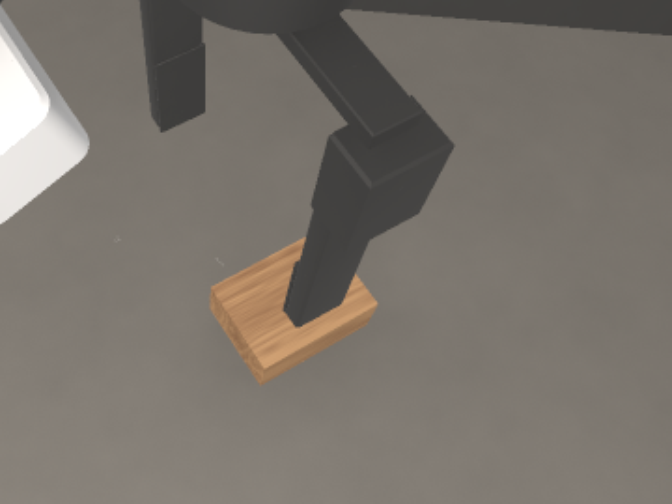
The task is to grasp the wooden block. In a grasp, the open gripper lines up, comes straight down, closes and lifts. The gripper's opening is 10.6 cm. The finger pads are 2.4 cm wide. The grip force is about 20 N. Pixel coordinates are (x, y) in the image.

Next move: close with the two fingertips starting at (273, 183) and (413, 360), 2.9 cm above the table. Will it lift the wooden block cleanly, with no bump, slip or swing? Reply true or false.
false
